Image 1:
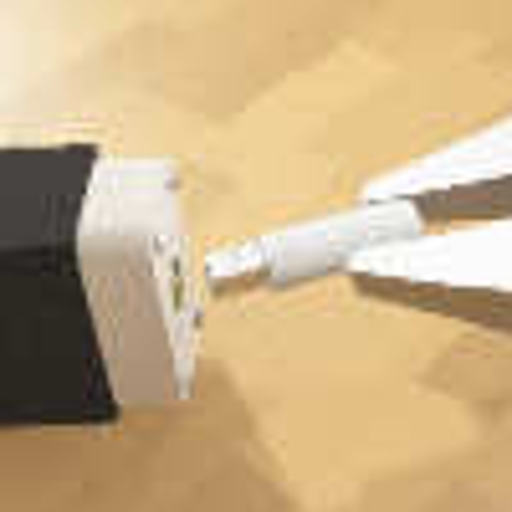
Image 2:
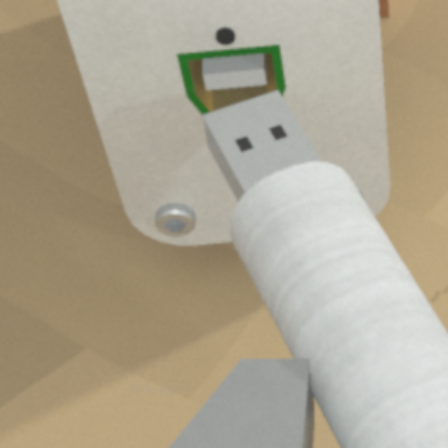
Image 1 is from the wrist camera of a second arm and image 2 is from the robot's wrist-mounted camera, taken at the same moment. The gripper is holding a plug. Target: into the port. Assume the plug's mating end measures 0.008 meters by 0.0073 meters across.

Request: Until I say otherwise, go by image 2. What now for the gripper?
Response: Tilt the plug's rear end 20.5° left, pivoting on its leading end. Shift the plug 0.7 mm left and 0.7 mm to the far side. Then push it straight in.
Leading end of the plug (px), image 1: [210, 280]
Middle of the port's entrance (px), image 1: [177, 286]
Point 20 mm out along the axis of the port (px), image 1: [270, 282]
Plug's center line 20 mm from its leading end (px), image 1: [298, 255]
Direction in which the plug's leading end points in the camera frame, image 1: [-0.94, 0.25, -0.24]
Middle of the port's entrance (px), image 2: [235, 84]
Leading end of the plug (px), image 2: [243, 127]
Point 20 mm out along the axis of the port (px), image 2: [238, 230]
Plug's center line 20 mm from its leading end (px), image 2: [323, 266]
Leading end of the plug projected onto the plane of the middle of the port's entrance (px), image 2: [242, 79]
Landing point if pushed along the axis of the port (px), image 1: [177, 281]
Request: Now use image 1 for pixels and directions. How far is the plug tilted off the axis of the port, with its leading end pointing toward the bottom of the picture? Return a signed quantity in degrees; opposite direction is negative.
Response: 13.6
